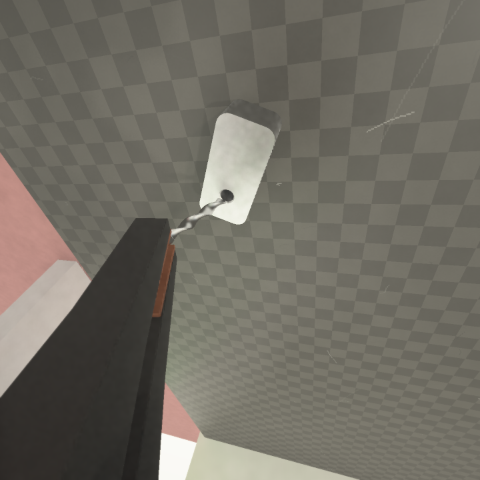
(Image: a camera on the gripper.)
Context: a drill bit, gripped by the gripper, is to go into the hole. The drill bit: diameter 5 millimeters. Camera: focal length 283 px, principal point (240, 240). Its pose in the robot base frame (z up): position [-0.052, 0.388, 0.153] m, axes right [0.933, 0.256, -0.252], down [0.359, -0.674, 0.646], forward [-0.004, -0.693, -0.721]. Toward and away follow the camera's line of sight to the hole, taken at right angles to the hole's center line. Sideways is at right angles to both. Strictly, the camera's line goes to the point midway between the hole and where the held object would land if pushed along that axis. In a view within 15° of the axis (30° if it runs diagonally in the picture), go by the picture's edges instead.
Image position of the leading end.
(221, 200)
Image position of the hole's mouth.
(226, 196)
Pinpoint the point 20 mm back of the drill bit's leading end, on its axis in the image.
(193, 220)
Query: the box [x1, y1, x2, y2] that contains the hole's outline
[220, 190, 233, 202]
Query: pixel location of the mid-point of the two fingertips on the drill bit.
(158, 237)
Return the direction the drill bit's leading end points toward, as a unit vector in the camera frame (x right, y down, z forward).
[0.54, -0.50, 0.68]
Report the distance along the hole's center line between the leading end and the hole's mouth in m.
0.0028 m
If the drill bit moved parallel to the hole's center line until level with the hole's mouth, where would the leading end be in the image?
(223, 197)
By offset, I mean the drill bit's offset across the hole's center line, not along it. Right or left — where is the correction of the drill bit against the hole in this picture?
Right
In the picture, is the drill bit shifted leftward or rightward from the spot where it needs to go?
It's shifted leftward.
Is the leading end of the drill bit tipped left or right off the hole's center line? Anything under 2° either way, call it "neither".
Right
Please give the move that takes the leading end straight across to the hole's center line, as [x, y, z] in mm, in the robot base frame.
[1.2, 1.3, 0.0]
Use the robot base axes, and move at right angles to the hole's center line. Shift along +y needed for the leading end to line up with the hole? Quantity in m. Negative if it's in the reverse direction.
0.0013
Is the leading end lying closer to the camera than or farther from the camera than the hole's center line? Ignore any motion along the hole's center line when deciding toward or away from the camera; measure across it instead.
Farther
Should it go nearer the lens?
Yes
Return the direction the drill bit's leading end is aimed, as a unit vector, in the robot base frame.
[0.32, 0.00, -0.95]
